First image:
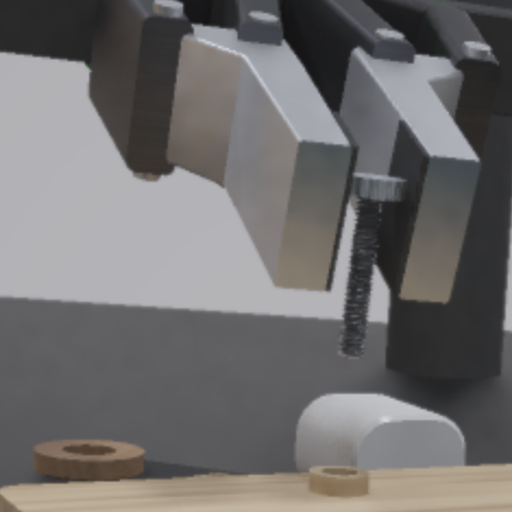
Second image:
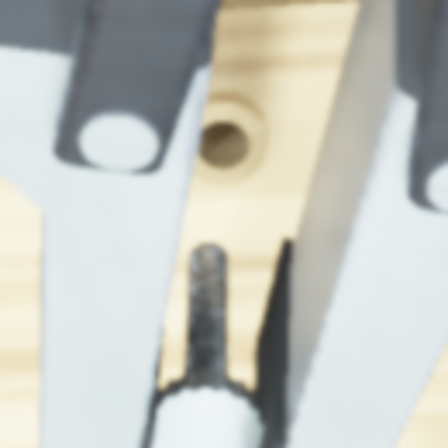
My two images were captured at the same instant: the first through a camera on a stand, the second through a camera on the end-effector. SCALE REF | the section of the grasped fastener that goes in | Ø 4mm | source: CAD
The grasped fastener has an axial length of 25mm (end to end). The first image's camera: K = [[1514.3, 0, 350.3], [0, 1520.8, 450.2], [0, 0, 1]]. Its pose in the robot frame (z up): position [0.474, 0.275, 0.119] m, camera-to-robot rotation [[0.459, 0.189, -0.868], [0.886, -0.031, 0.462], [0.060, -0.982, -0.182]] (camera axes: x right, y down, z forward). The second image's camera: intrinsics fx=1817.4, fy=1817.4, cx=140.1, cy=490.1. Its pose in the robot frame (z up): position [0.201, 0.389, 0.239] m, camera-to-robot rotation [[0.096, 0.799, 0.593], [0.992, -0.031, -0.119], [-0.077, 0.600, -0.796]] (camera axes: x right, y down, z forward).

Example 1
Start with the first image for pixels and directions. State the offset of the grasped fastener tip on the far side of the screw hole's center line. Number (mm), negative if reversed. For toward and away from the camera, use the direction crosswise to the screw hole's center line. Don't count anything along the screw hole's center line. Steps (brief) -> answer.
The first image: tip at [350, 355], screw hole at [339, 471]
The second image: tip at [208, 257], screw hole at [222, 145]
Let g be the gap along the axis, d the offset away from the first image's camera, and s the offset to the right in the first image
s ≈ 0.6 mm
In the first image it looks 16.6 mm out along the axis: 0.98 g + 0.2 d = 16.6
In the second image it looks 10.2 mm out along the axis: 0.44 g - 0.85 d + 0.29 s = 10.2
Solving: g = 17.5 mm, d = -2.7 mm
Answer: -2.7
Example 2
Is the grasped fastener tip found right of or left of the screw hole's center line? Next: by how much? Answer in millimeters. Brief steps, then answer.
Tip at [350, 355], screw hole at [339, 471]
Gap along the axis ≈ 17.4 mm
Pushed straight in, it lands at [343, 475]
Its miss has a component of 3.8 px right
Scale that way ≈ 6.85 px/mm
Offset = 3.8 / 6.85 = 0.6 mm
Answer: Right, 0.6 mm
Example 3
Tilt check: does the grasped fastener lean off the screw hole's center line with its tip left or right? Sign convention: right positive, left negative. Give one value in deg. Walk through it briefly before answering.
Tip at [350, 355]
20 mm back along its center line: [368, 215]
If it were straight, that would be at [358, 214]
The difference has a component of 9.4 px right
At about 7.13 px/mm, that's 9.4 / 7.13 = 1.3 mm
Its tail end leans asin(1.3 / 20) = 4° that way, so its tip points left
Answer: -4
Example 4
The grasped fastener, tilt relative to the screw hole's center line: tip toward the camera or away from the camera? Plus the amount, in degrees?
Away, 4°
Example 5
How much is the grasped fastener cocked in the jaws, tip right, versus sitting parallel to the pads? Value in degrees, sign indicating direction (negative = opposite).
0
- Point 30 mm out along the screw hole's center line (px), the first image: [351, 265]
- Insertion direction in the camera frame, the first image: [-0.06, 0.98, 0.18]
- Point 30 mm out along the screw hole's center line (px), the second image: [208, 302]
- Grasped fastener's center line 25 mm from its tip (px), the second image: [205, 432]
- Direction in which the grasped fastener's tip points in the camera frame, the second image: [0.04, -0.67, 0.74]
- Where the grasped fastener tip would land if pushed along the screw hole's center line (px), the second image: [216, 170]
